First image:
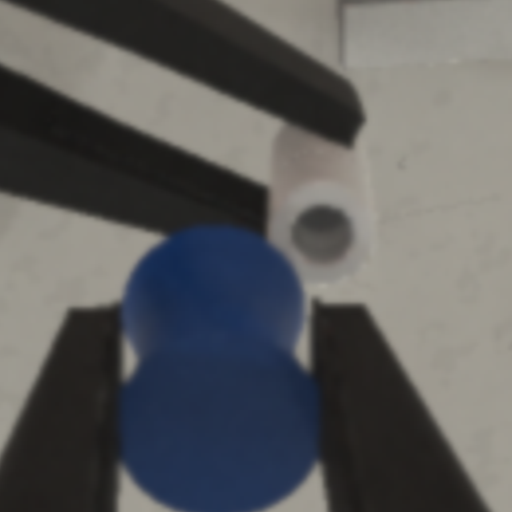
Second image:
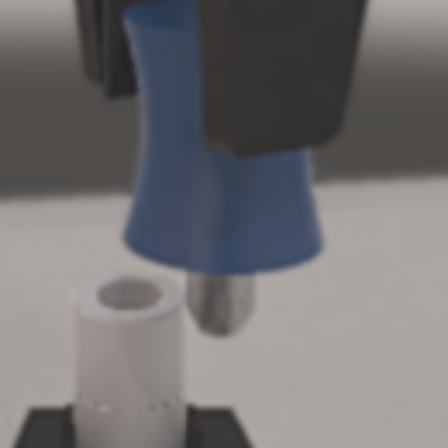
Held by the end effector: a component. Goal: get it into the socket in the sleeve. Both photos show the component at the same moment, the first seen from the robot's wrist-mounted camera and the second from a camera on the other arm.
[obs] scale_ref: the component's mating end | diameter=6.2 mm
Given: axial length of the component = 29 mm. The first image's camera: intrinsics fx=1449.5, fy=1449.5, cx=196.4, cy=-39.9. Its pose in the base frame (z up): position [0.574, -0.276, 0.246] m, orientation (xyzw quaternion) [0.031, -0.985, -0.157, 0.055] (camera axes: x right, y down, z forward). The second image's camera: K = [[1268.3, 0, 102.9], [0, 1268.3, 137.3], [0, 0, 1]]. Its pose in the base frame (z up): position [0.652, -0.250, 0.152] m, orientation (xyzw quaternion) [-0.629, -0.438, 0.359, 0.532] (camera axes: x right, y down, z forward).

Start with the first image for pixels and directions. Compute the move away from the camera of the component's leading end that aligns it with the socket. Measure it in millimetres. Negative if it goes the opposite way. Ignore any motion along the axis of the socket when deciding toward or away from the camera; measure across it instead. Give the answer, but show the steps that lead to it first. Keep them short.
The first image: tip at (211, 268), socket at (322, 235)
The second image: tip at (219, 328), socket at (128, 292)
Let g be the gap along the axis, d the offset away from the first image's camera, and s the offset to the right in the first image
s ≈ -11.3 mm
In the first image it looks 2.9 mm out along the axis: 0.38 g + 0.92 d + 0.09 s = 2.9
In the second image it looks -3.2 mm out along the axis: 0.88 g + 0.2 d + 0.43 s = -3.2
Solving: g = 1.0 mm, d = 3.8 mm
=> -3.8
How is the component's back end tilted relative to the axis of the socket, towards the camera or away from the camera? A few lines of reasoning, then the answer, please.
If it were straight, the component would be seen about 24° from end-on
It's seen about 27° from end-on
Its back end leans 27 - 24 = 3° away from the camera, so its tip points towards the camera
=> Away
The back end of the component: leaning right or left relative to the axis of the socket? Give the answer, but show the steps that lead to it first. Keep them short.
Tip at (211, 268)
20 mm back along its center line: (216, 371)
If it were straight, that would be at (199, 360)
The difference has a component of 17.3 px right
At about 11.09 px/mm, that's 17.3 / 11.09 = 1.6 mm
Its back end leans asin(1.6 / 20) = 5° that way, so its tip points left
=> Right
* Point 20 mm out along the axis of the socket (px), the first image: (327, 322)
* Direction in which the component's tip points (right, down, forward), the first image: [-0.01, -0.26, 0.96]
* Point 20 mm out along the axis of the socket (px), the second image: (126, 99)
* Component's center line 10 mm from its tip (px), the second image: (222, 224)
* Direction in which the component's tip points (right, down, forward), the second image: [0.00, 0.96, 0.27]
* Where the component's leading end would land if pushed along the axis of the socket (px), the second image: (219, 337)
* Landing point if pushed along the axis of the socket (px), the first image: (212, 264)
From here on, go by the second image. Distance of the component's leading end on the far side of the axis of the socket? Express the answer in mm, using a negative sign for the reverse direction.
-8.3
